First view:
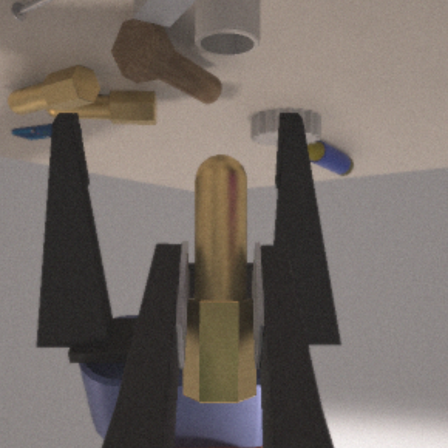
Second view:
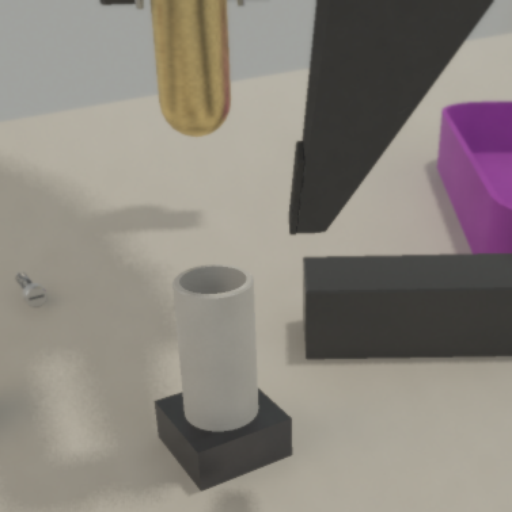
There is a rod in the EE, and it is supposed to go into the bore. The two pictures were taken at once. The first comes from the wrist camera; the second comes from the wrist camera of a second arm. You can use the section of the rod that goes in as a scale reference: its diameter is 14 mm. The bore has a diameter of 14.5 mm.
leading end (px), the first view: (221, 155)
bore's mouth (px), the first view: (227, 44)
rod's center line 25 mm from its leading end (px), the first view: (220, 249)
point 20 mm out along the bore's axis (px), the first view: (226, 119)
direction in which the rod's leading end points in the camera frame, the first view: [0.01, -1.00, -0.04]
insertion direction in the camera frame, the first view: [0.01, -1.00, -0.03]
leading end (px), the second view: (197, 135)
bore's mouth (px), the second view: (213, 279)
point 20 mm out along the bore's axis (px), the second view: (207, 189)
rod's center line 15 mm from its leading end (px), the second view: (192, 55)
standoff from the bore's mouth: 0.030 m
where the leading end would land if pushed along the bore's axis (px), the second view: (207, 274)
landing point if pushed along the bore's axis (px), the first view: (222, 40)

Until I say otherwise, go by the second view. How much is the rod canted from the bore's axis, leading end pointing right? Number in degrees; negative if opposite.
0

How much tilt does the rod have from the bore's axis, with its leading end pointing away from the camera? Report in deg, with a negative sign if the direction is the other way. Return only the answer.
0

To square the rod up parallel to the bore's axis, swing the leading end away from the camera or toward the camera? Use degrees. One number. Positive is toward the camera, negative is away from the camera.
0

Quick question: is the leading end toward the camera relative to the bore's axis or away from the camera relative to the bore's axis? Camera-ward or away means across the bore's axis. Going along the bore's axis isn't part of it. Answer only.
away
